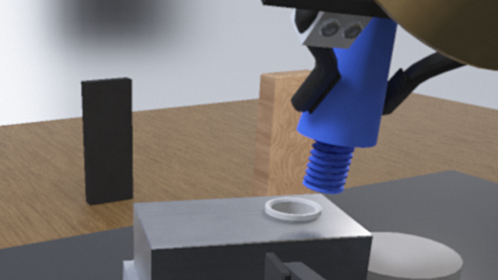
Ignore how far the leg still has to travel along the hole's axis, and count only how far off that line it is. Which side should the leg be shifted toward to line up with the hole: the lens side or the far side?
the far side
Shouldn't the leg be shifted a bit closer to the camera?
No
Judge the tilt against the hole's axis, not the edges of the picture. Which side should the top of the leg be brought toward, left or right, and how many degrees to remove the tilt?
Left, 8°
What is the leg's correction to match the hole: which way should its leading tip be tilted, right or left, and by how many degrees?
Right, 8 degrees
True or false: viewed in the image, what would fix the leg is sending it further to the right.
False
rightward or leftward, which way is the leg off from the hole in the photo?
rightward
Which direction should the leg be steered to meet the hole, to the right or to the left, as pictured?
It should be steered to the left.
